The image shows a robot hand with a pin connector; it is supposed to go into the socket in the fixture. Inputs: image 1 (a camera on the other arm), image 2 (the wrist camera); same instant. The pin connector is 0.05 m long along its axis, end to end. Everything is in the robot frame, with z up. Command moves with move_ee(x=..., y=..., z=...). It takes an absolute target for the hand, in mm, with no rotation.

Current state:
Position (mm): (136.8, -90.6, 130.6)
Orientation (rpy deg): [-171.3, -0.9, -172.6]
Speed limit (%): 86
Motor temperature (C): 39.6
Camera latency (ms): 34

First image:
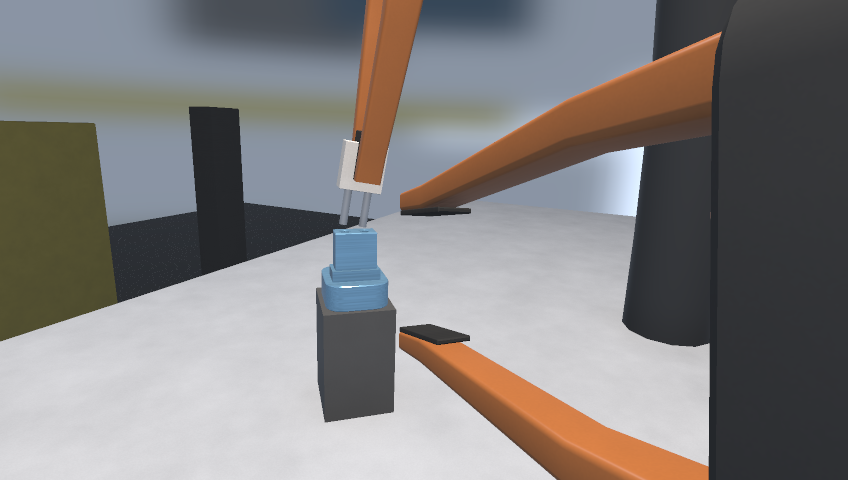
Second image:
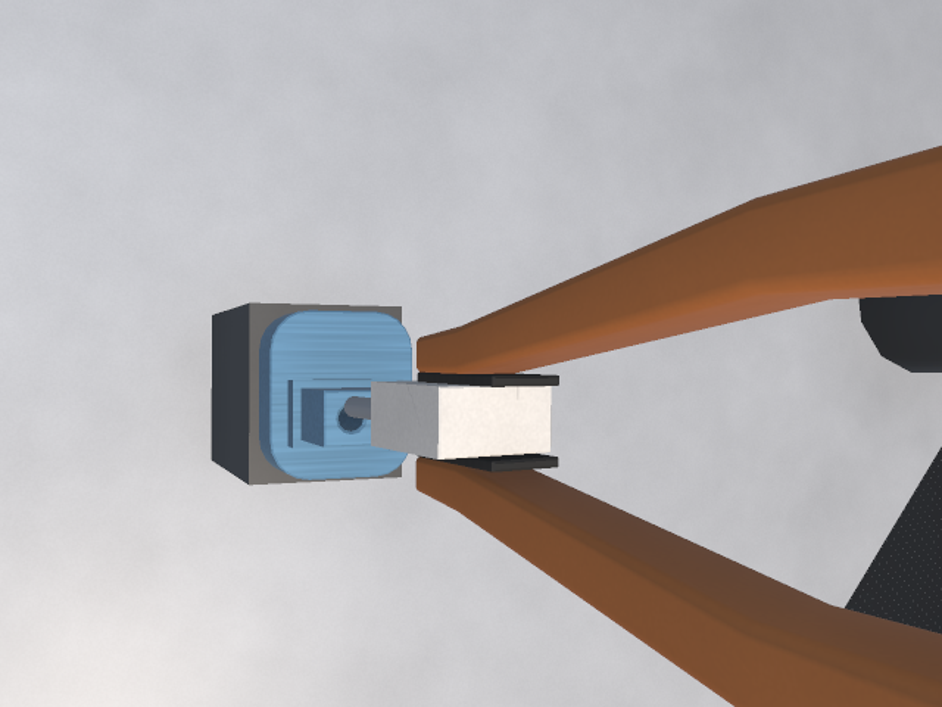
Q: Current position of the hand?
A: (136.8, -90.6, 130.6)
